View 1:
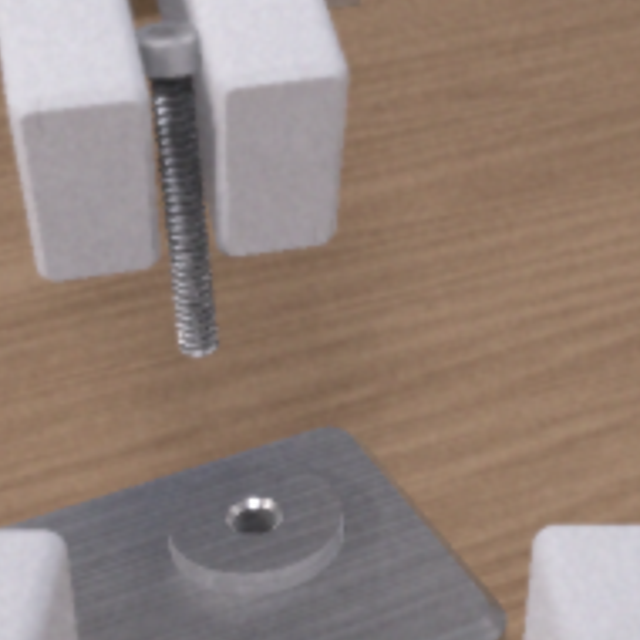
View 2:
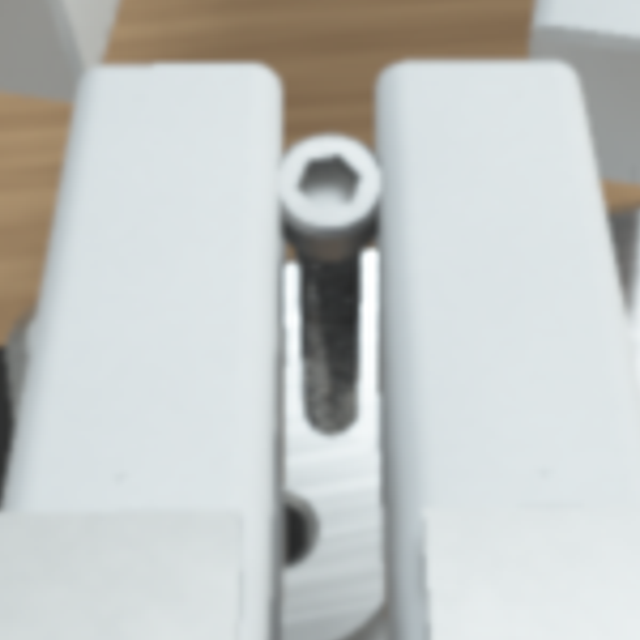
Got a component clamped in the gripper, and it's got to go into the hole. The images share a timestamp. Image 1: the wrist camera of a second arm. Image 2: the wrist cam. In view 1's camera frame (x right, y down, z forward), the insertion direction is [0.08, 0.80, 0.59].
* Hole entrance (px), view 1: (254, 516)
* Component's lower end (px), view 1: (199, 348)
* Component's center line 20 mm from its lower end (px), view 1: (178, 153)
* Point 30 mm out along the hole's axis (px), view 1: (221, 267)
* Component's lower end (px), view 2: (331, 409)
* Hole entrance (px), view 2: (278, 529)
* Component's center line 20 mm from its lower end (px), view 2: (330, 274)
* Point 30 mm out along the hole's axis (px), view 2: (285, 346)
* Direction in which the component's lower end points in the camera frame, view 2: [0.00, 0.57, 0.82]
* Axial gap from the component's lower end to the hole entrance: 22 mm
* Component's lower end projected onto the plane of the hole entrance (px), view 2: (320, 534)
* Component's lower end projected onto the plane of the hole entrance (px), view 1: (225, 519)

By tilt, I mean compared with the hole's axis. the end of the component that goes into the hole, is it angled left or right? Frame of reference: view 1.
left

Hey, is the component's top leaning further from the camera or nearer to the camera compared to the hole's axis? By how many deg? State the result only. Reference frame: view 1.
3° further

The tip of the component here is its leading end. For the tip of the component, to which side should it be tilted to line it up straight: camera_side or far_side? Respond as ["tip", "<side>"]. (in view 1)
["tip", "far_side"]
